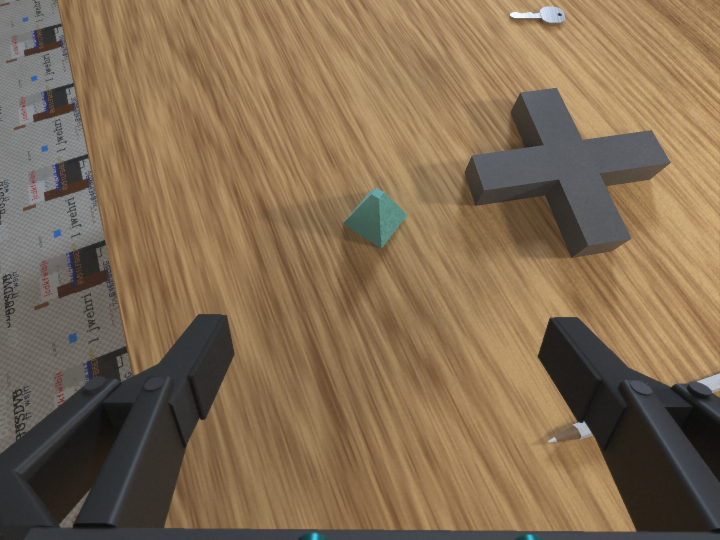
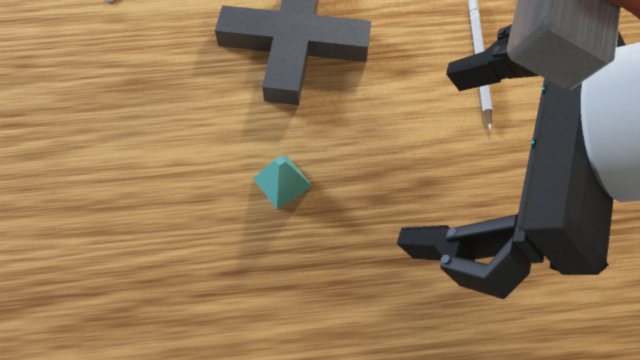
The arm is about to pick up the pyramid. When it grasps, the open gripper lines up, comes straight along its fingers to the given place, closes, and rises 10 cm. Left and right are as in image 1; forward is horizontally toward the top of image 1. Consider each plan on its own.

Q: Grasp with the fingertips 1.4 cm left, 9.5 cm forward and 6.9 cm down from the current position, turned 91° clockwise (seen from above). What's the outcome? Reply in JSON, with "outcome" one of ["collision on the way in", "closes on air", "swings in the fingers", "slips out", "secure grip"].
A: {"outcome": "closes on air"}

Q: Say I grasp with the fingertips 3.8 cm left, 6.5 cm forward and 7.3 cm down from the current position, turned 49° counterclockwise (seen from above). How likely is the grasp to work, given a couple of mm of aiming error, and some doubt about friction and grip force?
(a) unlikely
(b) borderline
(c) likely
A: a

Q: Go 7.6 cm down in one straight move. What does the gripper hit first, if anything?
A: Nothing

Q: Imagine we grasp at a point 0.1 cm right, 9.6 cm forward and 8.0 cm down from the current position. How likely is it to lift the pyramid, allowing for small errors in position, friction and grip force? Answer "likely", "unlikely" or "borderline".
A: unlikely

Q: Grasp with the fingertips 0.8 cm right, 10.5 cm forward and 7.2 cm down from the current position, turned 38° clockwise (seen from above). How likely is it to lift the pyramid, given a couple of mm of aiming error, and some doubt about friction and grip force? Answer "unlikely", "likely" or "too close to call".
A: likely

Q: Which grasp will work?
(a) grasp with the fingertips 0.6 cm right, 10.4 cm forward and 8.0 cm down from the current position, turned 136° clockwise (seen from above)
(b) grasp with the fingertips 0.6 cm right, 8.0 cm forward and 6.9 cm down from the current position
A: (a)
